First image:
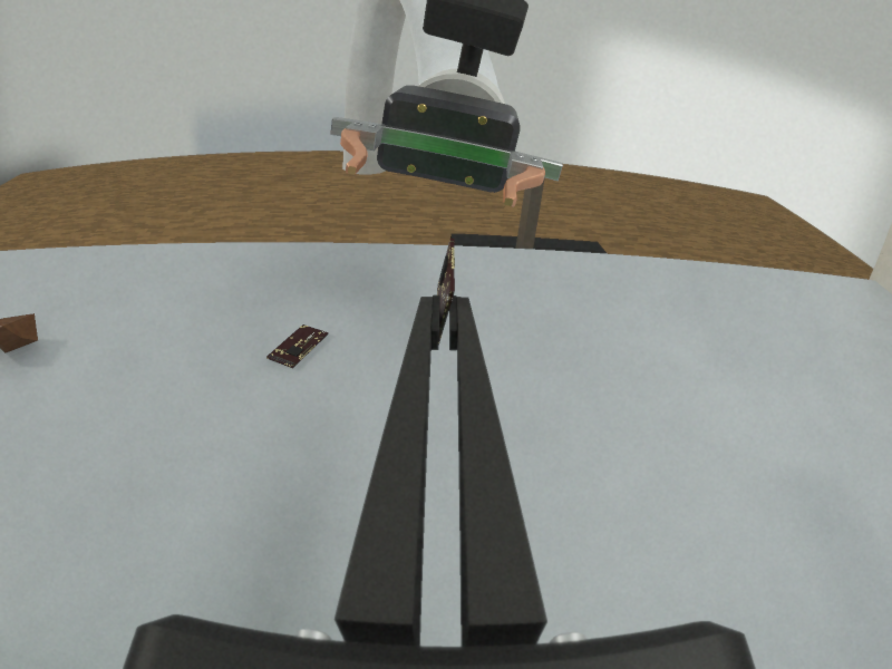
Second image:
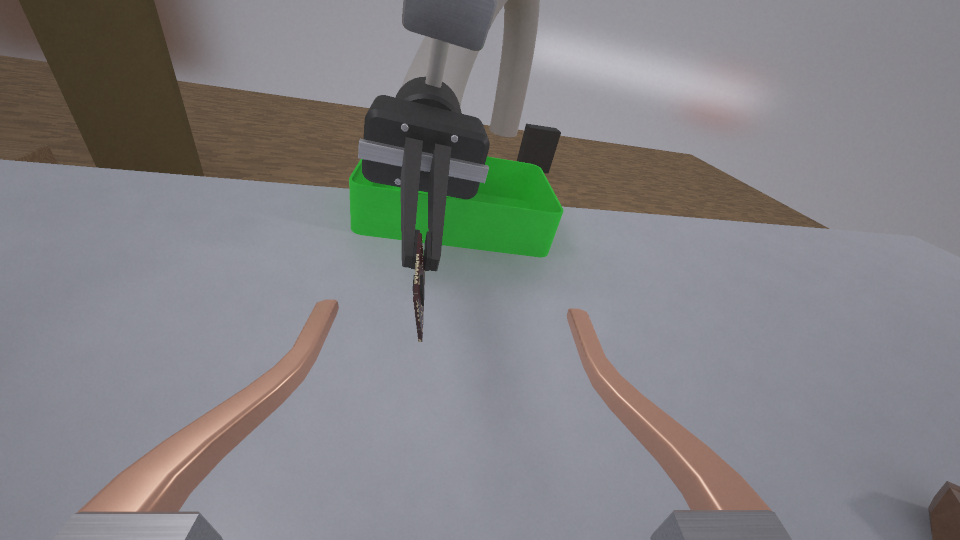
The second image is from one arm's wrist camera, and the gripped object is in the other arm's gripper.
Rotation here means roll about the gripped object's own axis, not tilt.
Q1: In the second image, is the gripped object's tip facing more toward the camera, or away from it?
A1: Toward
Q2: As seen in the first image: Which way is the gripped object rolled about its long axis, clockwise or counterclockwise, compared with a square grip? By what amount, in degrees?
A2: Clockwise, 13 degrees
